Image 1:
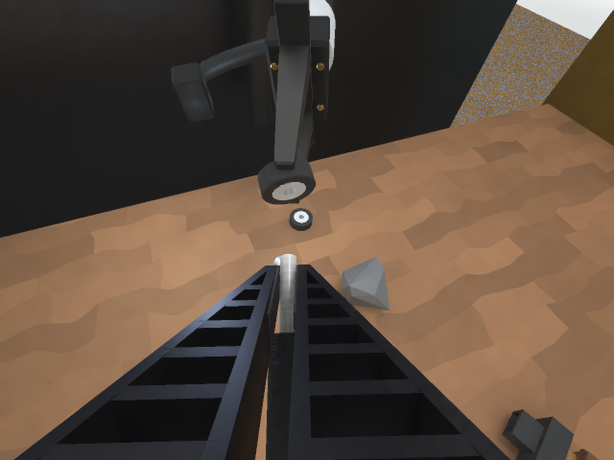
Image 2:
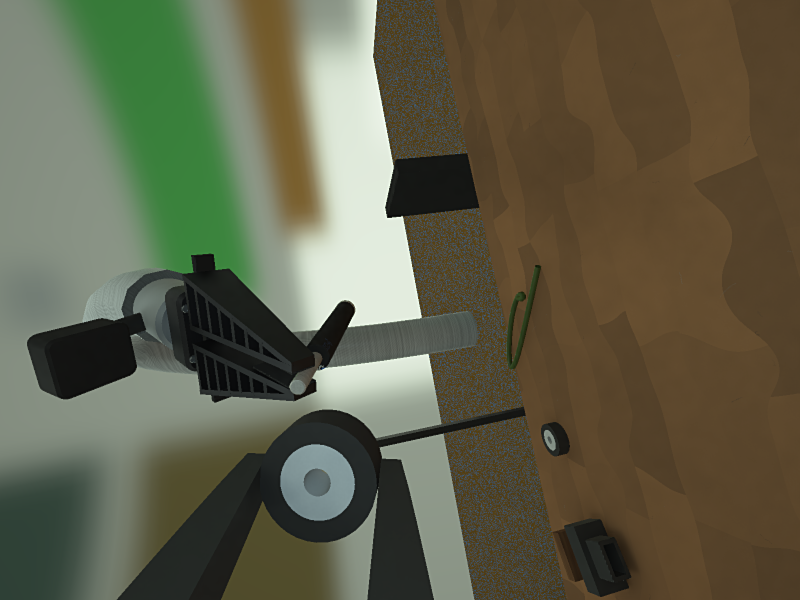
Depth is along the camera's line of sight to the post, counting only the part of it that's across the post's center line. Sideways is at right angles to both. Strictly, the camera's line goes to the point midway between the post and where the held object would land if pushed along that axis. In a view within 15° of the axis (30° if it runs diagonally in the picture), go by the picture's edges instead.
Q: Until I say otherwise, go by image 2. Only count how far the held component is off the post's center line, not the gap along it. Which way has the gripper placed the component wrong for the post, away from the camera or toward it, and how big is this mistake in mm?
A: Toward the camera, 11.6 mm.

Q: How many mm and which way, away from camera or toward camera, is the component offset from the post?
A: 11.6 mm toward the camera.

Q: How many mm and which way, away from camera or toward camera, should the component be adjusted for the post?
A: 11.6 mm away from the camera.

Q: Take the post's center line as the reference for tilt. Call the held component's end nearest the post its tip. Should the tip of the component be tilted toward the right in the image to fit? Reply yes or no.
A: no

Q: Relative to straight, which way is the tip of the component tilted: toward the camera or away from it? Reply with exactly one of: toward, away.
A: away

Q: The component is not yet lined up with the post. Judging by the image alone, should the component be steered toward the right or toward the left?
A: Toward the left
